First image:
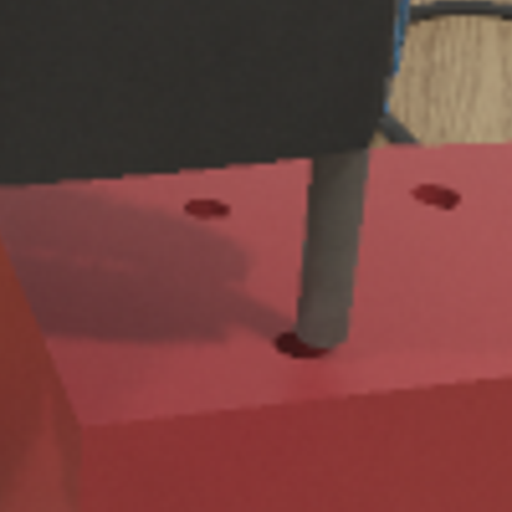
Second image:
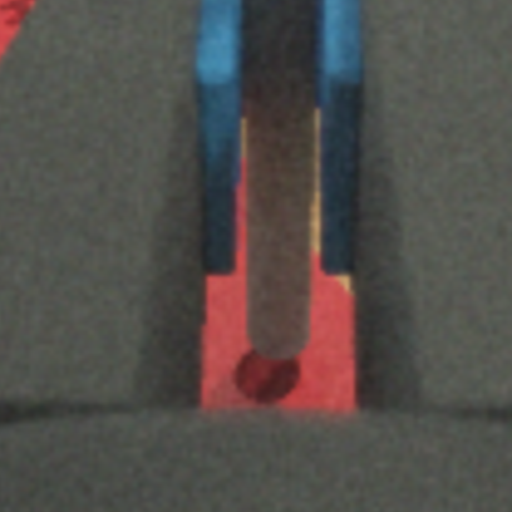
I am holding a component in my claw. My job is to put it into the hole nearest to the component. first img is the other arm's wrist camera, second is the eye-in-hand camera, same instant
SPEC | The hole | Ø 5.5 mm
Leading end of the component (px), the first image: [322, 331]
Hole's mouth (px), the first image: [301, 344]
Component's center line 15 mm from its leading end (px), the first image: [336, 197]
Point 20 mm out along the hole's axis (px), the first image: [322, 153]
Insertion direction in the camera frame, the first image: [-0.13, 0.84, 0.53]
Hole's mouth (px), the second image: [267, 373]
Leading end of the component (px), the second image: [278, 332]
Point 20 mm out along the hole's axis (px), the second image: [233, 200]
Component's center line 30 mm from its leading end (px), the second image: [279, 47]
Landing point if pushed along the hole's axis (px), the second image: [282, 352]
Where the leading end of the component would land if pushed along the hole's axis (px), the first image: [319, 353]
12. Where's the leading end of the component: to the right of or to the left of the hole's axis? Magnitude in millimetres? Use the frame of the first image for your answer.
Right, 1.8 mm
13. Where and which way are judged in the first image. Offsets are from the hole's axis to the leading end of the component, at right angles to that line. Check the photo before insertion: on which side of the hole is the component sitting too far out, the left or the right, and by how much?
The right, 1.8 mm
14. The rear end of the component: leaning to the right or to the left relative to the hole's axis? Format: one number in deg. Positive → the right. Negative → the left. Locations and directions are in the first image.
-0.5
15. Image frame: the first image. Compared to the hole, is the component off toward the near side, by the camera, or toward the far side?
Toward the near side, 1.4 mm.
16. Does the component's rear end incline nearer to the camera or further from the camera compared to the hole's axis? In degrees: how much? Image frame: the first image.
Nearer, 6.9°
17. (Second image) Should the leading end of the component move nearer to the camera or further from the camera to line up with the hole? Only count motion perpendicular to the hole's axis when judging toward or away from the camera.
Nearer
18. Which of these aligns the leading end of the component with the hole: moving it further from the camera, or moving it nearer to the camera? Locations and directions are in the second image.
Nearer
